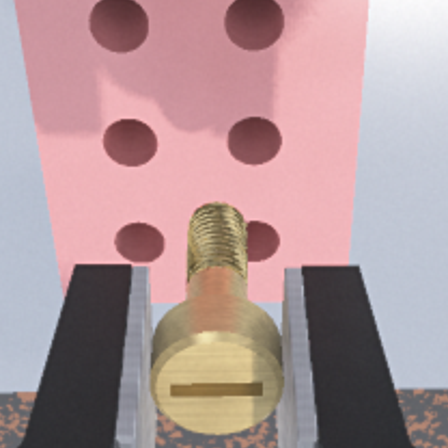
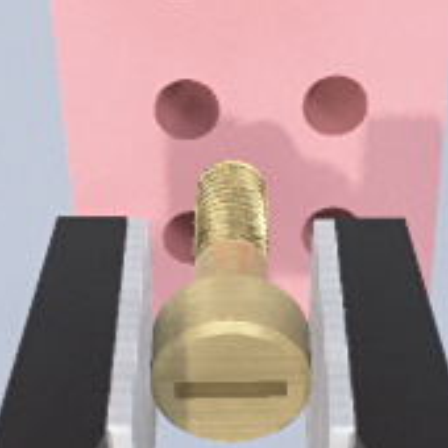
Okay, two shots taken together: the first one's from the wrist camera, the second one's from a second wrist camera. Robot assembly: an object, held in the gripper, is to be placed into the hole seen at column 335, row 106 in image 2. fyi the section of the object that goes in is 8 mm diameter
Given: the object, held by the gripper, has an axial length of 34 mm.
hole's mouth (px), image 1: x=130, y=143
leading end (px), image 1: x=216, y=225
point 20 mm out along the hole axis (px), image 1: x=120, y=224
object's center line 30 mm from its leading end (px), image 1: x=216, y=368
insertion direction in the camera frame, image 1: [0.01, -0.72, 0.69]
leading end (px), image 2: x=231, y=188
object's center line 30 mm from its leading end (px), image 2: x=231, y=363
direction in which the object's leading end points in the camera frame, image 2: [0.00, -0.67, 0.74]
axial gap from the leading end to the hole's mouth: 20.3 mm
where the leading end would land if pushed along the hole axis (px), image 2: x=229, y=108
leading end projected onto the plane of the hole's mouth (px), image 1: x=218, y=142

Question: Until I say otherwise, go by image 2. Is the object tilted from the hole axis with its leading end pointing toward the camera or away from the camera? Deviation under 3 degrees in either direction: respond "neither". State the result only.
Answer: toward

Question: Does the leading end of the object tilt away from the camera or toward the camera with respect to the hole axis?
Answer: toward

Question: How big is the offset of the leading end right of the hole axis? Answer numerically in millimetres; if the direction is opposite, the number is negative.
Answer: -13.1

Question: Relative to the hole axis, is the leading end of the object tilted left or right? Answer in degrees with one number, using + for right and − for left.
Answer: 1

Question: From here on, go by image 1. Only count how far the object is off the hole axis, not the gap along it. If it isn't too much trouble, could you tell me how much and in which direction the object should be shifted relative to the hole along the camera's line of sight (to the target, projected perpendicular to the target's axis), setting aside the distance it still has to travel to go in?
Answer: 1.4 mm away from the camera

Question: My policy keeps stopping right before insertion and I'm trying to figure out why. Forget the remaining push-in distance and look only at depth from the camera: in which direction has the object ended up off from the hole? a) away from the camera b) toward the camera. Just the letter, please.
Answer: b
